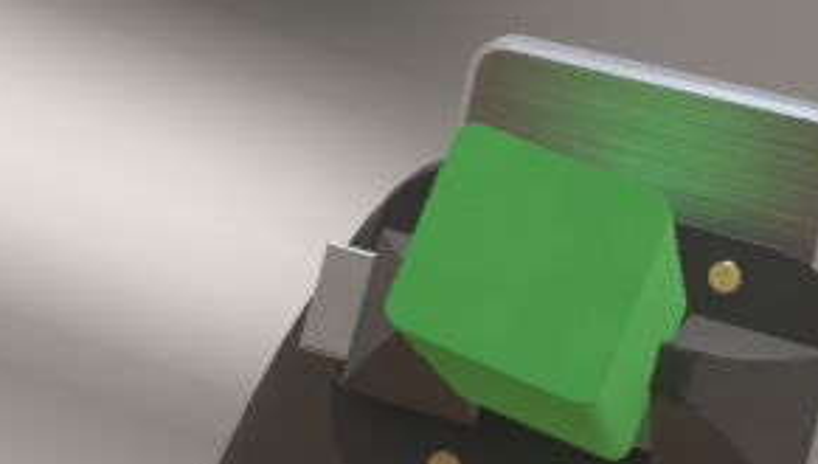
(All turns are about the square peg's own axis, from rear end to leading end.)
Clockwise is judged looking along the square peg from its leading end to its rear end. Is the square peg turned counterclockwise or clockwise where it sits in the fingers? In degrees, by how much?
6.8° clockwise
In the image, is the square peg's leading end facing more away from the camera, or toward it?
toward
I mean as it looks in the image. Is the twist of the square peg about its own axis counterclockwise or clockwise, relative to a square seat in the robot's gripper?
clockwise
